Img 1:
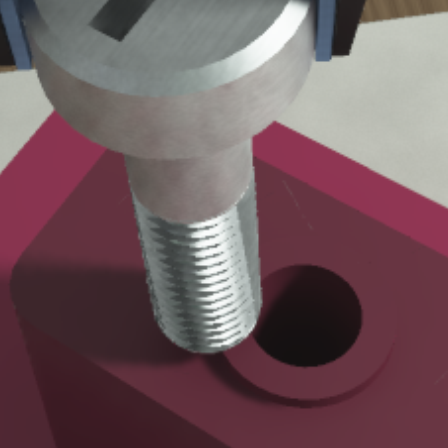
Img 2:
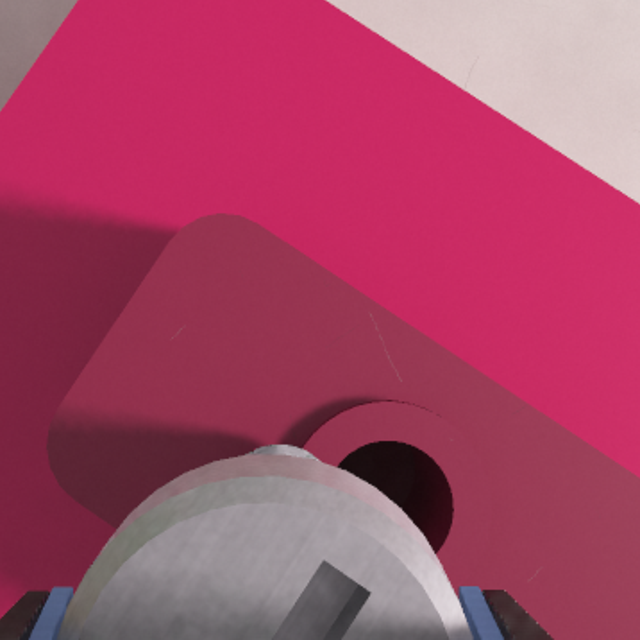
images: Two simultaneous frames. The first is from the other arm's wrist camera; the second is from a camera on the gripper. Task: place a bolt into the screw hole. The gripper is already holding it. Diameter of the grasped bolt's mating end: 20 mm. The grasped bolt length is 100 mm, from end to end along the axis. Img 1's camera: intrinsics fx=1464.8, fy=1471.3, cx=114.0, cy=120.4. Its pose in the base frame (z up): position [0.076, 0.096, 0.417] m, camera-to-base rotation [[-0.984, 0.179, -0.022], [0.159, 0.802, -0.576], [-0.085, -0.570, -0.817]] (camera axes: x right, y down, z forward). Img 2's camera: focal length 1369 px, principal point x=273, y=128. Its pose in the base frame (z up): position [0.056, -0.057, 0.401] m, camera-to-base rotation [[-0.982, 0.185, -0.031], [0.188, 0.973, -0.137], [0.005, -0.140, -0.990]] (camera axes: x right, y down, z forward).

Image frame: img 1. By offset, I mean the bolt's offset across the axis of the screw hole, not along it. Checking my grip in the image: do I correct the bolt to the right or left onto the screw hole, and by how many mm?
Right, 17.6 mm
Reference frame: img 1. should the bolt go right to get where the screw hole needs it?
yes
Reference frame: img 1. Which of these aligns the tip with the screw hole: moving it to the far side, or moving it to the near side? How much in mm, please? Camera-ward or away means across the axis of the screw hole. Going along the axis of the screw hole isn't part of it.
0.4 mm to the near side
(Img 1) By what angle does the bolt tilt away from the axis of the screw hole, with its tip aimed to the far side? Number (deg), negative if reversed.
+2
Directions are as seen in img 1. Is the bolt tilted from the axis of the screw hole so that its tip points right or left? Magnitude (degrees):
1° right
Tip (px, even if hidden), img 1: x=207, y=306
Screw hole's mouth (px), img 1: x=304, y=314
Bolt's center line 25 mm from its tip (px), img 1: x=199, y=241
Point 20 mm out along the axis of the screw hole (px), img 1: x=306, y=260
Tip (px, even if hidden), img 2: x=279, y=505
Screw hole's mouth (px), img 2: x=388, y=507
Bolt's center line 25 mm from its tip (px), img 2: x=276, y=536
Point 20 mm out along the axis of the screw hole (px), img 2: x=400, y=525
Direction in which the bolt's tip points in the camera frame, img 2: [0.02, 0.10, 0.99]
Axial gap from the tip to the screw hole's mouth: 2.7 mm
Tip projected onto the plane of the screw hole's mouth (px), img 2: x=279, y=503
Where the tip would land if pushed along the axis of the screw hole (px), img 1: x=208, y=313
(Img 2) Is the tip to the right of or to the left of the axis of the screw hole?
Left
